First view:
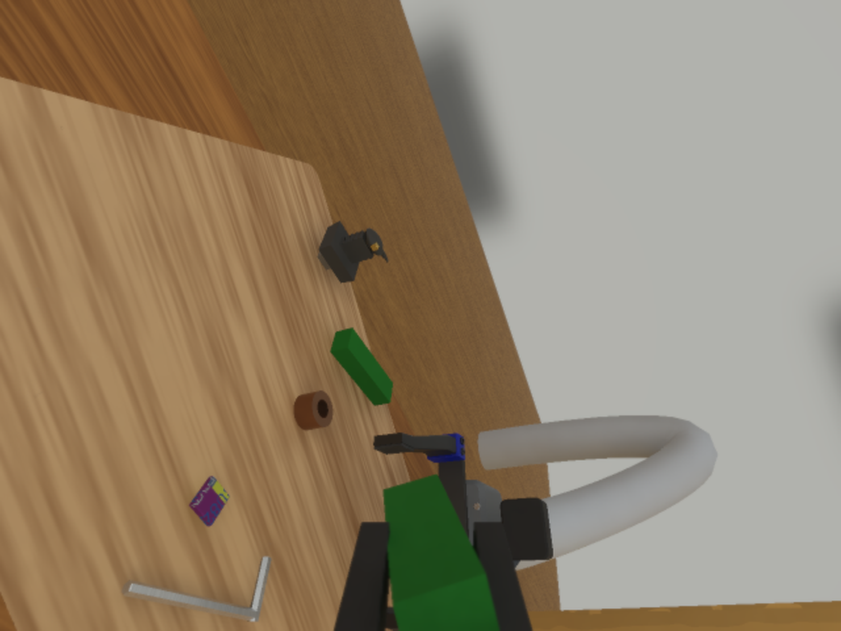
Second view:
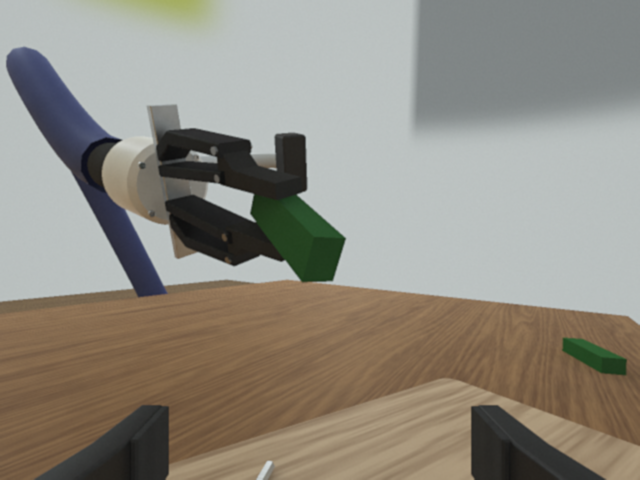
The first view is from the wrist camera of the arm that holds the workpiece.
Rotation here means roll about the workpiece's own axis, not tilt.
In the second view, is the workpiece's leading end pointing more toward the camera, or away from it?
toward
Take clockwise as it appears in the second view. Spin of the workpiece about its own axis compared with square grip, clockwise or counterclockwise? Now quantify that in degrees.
clockwise, 14°
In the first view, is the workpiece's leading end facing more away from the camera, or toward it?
away
